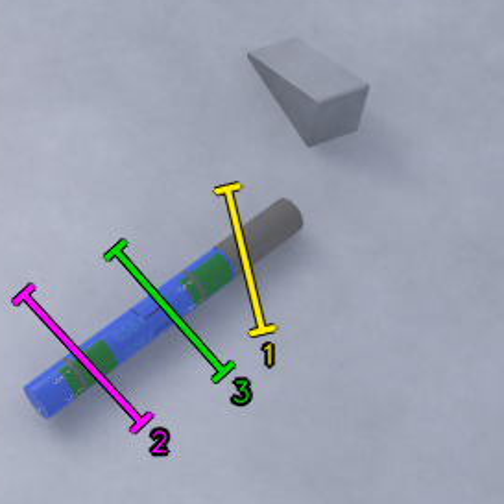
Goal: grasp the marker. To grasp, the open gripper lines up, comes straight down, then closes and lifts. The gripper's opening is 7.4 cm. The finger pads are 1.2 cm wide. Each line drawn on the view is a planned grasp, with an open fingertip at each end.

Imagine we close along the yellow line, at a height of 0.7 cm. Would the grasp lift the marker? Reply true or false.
true
